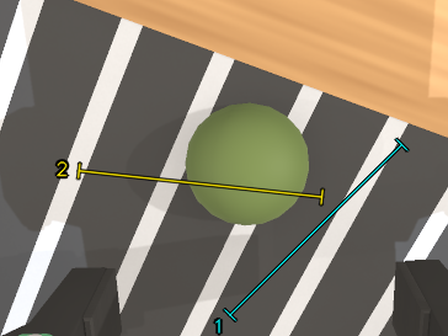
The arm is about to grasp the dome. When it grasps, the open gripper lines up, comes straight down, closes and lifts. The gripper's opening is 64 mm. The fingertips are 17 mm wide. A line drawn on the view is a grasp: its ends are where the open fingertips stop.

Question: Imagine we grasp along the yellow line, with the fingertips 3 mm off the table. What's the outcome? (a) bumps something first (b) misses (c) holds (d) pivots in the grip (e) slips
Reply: c
